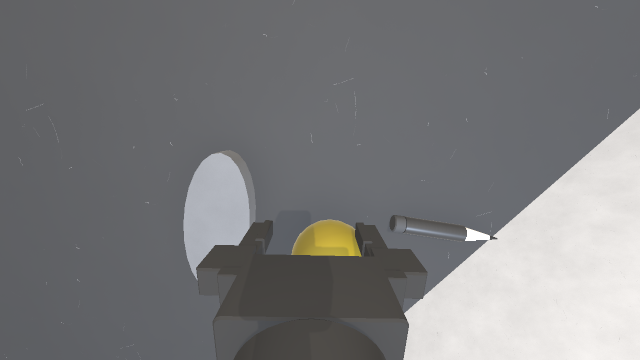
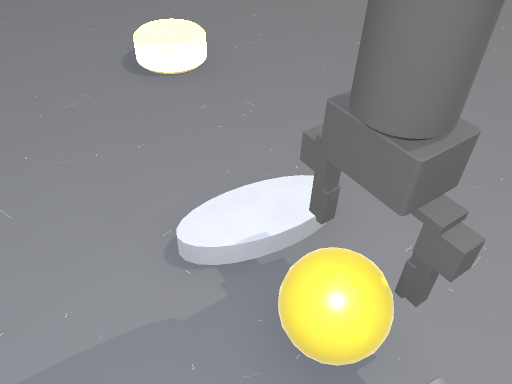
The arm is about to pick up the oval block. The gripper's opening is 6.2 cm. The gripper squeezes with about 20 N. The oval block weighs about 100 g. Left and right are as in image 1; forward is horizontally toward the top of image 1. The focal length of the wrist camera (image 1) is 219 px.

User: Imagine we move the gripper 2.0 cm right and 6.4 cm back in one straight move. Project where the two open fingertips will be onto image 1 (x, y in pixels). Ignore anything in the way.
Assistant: (300, 298) and (375, 299)

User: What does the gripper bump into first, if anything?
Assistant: The ball

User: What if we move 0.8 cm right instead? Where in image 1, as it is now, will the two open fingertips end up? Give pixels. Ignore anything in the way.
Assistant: (284, 227) and (366, 229)

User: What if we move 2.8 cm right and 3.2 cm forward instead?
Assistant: (309, 186) and (394, 188)

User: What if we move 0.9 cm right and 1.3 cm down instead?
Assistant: (287, 219) and (363, 221)
